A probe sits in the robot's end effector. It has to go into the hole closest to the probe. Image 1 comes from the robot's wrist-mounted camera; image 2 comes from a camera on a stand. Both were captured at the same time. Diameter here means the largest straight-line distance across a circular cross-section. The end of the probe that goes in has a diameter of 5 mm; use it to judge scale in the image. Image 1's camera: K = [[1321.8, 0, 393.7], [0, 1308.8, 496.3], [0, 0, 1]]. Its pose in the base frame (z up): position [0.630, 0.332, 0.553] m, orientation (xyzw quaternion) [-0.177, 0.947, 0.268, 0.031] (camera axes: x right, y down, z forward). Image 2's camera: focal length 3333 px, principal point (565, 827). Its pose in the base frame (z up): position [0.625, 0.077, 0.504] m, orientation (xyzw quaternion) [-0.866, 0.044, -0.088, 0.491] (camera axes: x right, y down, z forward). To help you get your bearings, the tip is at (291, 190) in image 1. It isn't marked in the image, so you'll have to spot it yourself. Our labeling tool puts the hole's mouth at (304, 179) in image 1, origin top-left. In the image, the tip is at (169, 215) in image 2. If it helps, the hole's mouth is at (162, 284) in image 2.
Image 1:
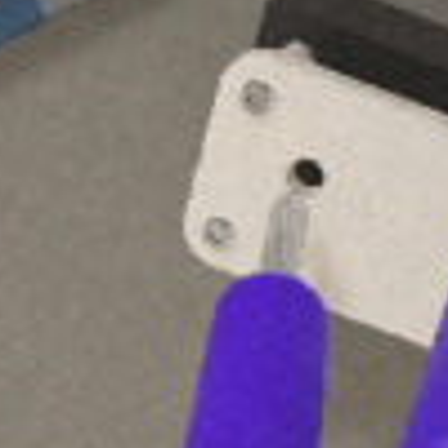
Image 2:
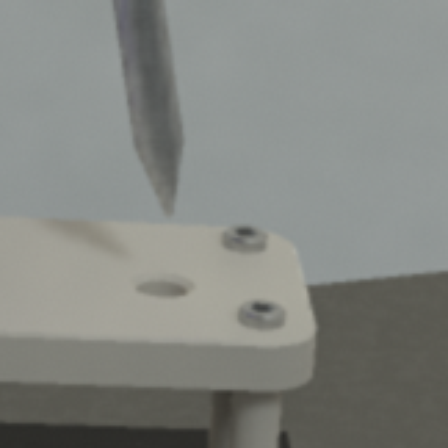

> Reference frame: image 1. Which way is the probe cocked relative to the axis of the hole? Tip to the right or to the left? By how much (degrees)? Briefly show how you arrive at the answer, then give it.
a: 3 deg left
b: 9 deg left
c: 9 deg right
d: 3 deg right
Tip at (291, 190)
50 mm back along its center line: (261, 388)
If it were straight, that would be at (182, 335)
The difference has a component of 73.1 px to the right
At about 9.53 px/mm, that's 73.1 / 9.53 = 7.7 mm
Its back end leans asin(7.7 / 50) = 9° that way, so its tip points to the left
Answer: b

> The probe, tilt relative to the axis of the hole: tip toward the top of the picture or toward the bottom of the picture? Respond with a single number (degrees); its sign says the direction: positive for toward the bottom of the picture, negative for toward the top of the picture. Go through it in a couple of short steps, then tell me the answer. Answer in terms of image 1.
Tip at (291, 190)
50 mm back along its center line: (261, 388)
If it were straight, that would be at (182, 335)
The difference has a component of 51.9 px toward the bottom of the picture
At about 8.92 px/mm, that's 51.9 / 8.92 = 5.8 mm
Its back end leans asin(5.8 / 50) = 7° that way, so its tip points toward the top of the picture
Answer: -7

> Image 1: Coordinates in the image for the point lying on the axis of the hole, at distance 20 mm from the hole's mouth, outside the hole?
(270, 224)

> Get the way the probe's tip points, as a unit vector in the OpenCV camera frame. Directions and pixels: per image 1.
[0.00, -0.60, 0.80]

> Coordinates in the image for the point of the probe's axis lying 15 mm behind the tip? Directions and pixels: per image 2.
(148, 67)

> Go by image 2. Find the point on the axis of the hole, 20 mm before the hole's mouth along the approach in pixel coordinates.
(172, 93)

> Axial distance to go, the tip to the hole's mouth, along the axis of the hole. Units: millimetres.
7.7 mm

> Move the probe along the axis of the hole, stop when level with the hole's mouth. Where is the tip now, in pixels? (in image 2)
(165, 287)

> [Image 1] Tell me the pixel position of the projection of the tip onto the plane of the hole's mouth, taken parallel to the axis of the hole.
(304, 174)
